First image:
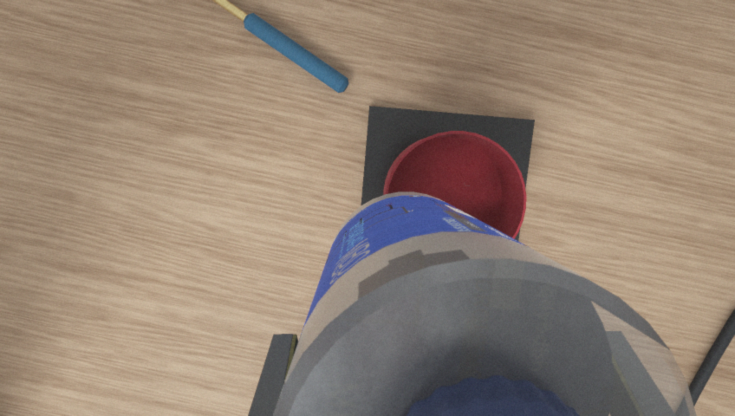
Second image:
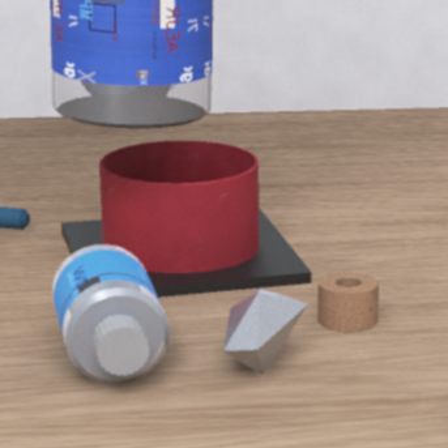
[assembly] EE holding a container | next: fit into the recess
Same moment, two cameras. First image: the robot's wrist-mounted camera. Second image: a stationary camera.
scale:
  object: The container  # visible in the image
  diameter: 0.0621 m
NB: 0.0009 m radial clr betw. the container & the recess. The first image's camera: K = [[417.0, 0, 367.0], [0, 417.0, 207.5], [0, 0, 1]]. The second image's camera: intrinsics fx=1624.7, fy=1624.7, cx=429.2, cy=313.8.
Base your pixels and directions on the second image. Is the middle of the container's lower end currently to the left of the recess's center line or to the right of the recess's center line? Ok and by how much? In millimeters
18.2 mm left
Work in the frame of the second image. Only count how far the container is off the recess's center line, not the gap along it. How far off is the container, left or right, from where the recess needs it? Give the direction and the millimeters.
18.2 mm left
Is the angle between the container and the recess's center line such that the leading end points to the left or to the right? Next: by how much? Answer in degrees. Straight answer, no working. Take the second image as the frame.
2.1 degrees left
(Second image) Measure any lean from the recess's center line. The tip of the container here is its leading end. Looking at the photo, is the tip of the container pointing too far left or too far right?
It's pointing too far left.
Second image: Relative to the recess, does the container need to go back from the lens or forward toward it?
Back from the lens, 28.9 mm.
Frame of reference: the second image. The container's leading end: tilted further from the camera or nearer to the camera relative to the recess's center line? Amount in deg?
0.9 degrees nearer
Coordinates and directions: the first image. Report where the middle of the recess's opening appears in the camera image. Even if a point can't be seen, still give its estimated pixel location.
[455, 202]
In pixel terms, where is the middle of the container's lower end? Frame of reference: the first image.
[404, 267]
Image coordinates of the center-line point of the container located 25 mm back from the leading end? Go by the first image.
[412, 286]
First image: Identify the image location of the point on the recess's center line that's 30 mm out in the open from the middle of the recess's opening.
[468, 211]
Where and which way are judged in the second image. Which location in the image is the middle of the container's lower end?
[132, 110]
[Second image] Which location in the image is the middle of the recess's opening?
[179, 161]
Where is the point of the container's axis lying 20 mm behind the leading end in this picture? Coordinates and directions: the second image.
[132, 60]
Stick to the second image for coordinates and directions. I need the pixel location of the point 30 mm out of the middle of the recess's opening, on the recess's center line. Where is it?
[177, 91]
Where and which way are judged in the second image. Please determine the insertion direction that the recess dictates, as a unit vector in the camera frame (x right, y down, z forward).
[-0.03, 0.93, 0.37]
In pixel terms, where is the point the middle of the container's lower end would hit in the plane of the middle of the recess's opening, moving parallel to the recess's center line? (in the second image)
[135, 181]
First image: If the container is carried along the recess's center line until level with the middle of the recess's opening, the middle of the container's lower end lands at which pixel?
[401, 250]
